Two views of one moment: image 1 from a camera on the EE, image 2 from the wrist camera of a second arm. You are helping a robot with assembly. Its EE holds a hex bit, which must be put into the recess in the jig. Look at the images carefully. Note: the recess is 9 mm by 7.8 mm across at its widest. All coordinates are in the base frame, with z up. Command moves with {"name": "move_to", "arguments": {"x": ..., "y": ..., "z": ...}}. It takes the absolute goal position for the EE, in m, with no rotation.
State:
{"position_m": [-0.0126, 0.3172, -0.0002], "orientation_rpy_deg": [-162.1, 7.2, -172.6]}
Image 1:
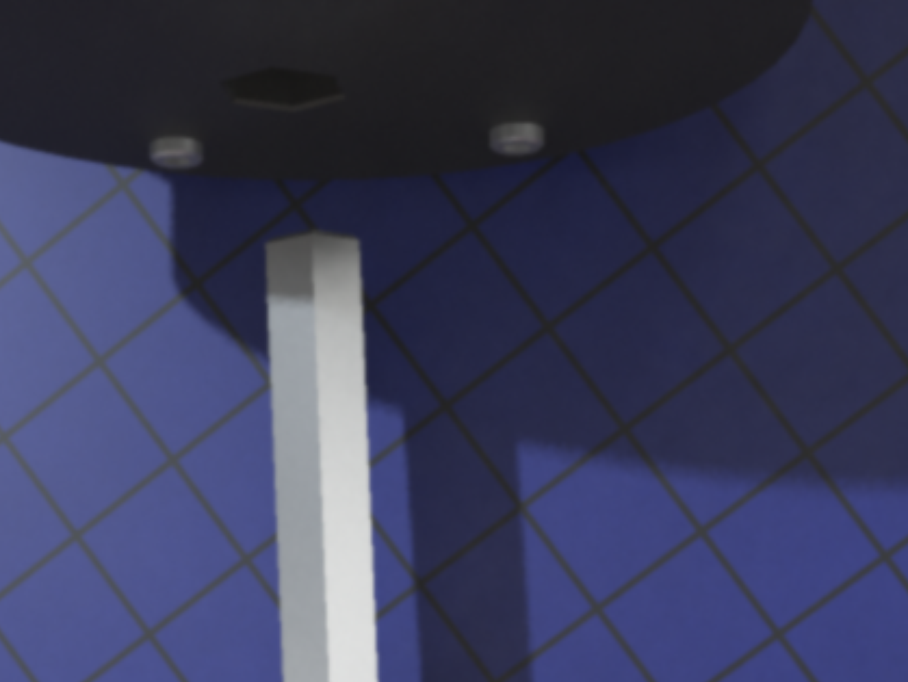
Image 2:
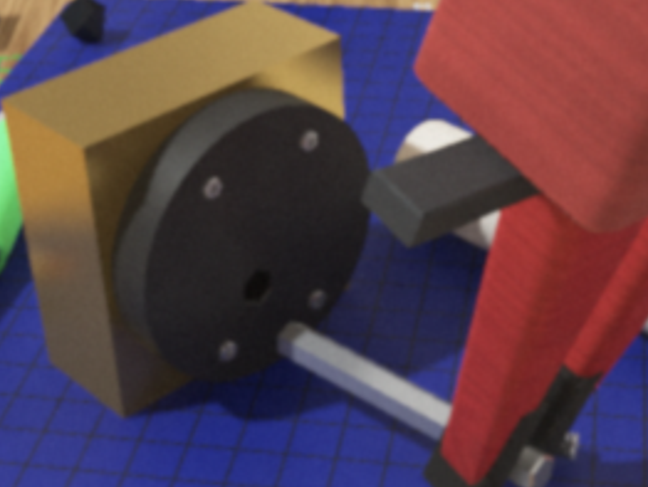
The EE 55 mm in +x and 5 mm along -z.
{"name": "move_to", "arguments": {"x": 0.0424, "y": 0.3172, "z": -0.0052}}
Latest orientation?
[-162.1, 7.2, -172.6]
